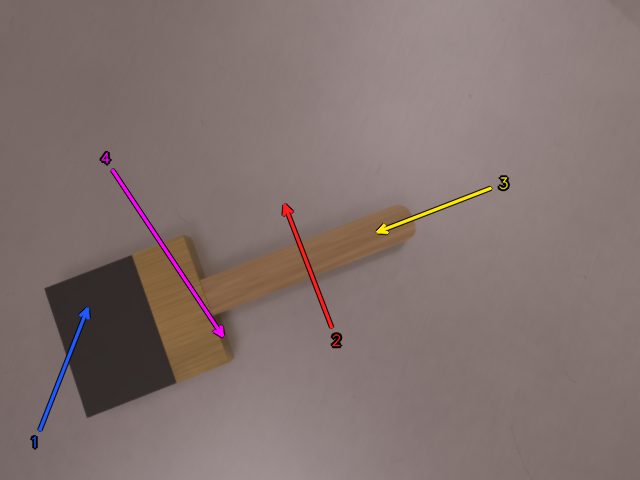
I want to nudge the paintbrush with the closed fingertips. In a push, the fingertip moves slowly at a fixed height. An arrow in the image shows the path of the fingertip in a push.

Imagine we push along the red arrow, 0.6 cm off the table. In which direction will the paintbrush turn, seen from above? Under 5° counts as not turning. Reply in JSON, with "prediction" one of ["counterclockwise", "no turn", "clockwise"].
{"prediction": "counterclockwise"}
